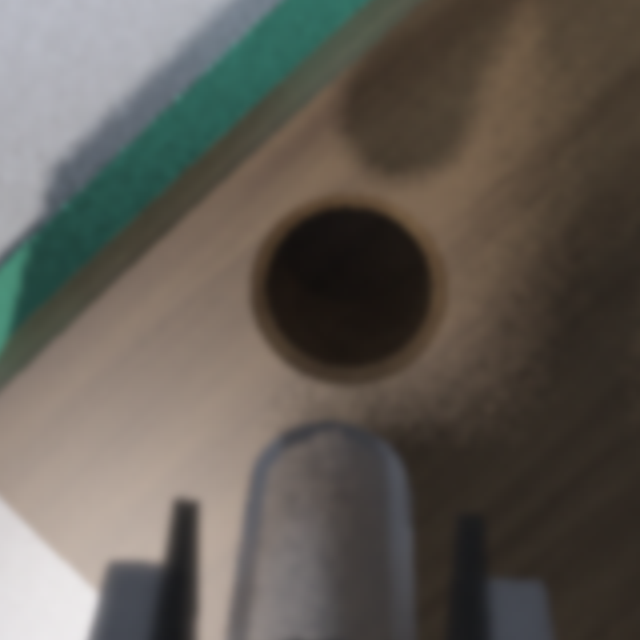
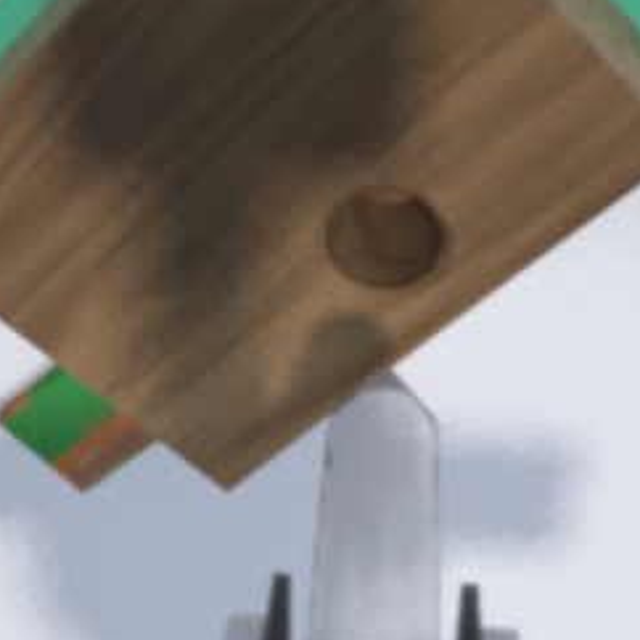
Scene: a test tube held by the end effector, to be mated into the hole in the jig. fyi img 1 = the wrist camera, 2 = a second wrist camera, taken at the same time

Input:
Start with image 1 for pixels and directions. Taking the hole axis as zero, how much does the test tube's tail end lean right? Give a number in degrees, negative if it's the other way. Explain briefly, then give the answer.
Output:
Leading end at (330, 447)
20 mm back along its center line: (324, 568)
If it were straight, that would be at (325, 557)
The difference has a component of 0.4 px left
At about 17.67 px/mm, that's 0.4 / 17.67 = 0.0 mm
Its tail end leans asin(0.0 / 20) = 0° that way
=> 0

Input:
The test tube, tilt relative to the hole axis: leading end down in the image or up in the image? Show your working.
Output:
Leading end at (330, 447)
20 mm back along its center line: (324, 568)
If it were straight, that would be at (325, 557)
The difference has a component of 10.3 px down in the image
At about 16.47 px/mm, that's 10.3 / 16.47 = 0.6 mm
Its tail end leans asin(0.6 / 20) = 2° that way, so its leading end points up in the image
=> up

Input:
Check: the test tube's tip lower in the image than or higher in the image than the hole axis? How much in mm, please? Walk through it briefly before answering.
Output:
Leading end at (330, 447), hole at (348, 290)
Gap along the axis ≈ 29.7 mm
Pushed straight in, it lands at (335, 328)
Its miss has a component of 38.0 px down in the image
Scale that way ≈ 12.38 px/mm
Offset = 38.0 / 12.38 = 3.1 mm
=> 3.1 mm lower
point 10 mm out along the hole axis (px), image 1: (348, 324)
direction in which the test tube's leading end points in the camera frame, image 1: [0.08, -0.41, 0.91]
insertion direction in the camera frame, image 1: [0.08, -0.38, 0.92]
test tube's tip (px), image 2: (385, 379)
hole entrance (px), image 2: (383, 245)
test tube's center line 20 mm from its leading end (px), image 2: (379, 516)
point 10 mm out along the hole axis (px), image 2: (380, 293)
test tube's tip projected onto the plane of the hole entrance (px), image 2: (392, 221)
